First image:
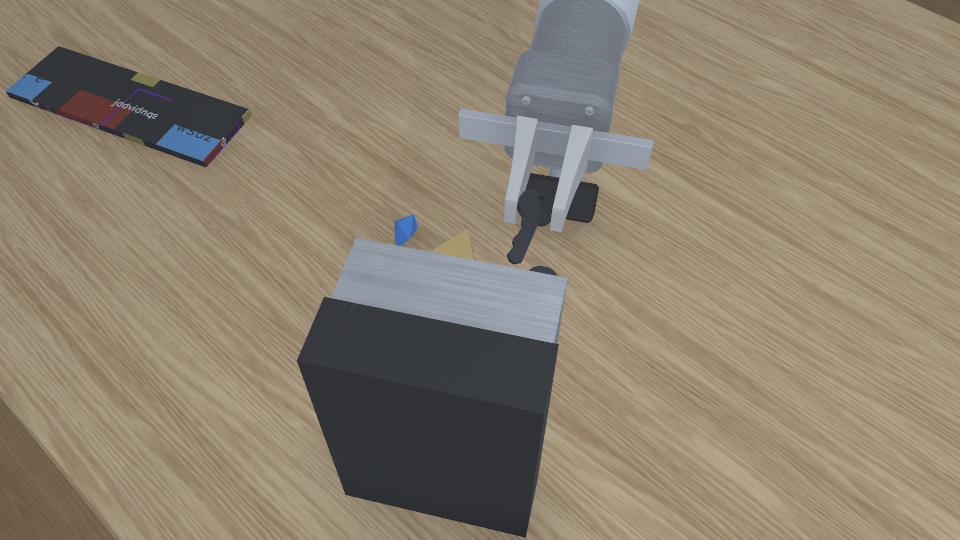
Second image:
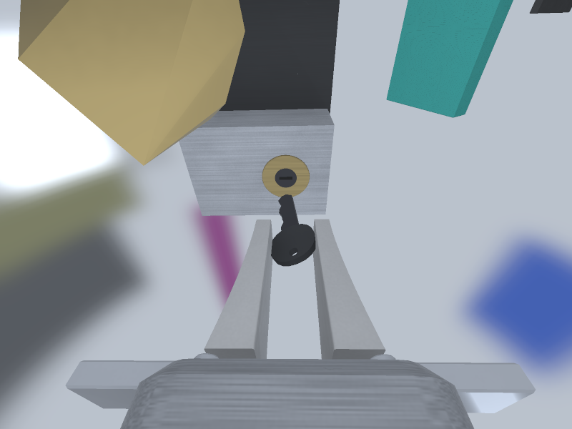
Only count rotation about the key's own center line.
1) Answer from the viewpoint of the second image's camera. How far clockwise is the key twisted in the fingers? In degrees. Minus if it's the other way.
-23
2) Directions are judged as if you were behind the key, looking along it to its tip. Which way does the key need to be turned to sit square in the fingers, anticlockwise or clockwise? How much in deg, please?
clockwise, 23°
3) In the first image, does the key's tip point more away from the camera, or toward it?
toward
